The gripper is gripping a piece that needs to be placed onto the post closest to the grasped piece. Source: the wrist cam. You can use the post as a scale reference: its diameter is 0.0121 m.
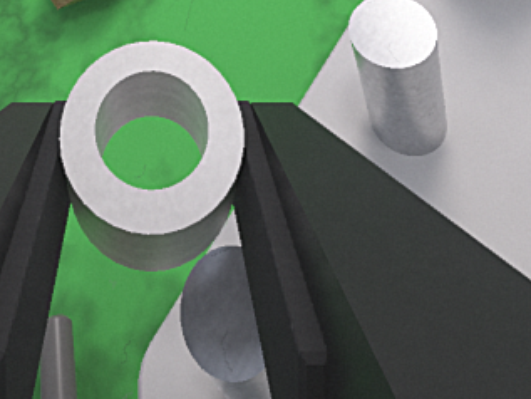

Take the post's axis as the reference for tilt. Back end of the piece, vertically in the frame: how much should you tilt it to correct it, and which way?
4°, up
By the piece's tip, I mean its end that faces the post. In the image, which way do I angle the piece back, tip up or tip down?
Tip down
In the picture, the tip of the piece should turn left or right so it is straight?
right
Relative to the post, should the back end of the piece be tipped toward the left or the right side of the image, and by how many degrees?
Toward the left side, 18 degrees
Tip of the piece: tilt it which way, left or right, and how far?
18° to the right
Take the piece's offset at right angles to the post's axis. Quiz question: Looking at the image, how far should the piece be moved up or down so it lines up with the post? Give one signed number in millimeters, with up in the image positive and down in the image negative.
-11.7 mm
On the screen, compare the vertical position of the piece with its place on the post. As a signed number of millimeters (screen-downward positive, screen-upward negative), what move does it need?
+11.7 mm
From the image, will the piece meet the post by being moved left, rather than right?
No
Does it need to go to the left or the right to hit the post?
right
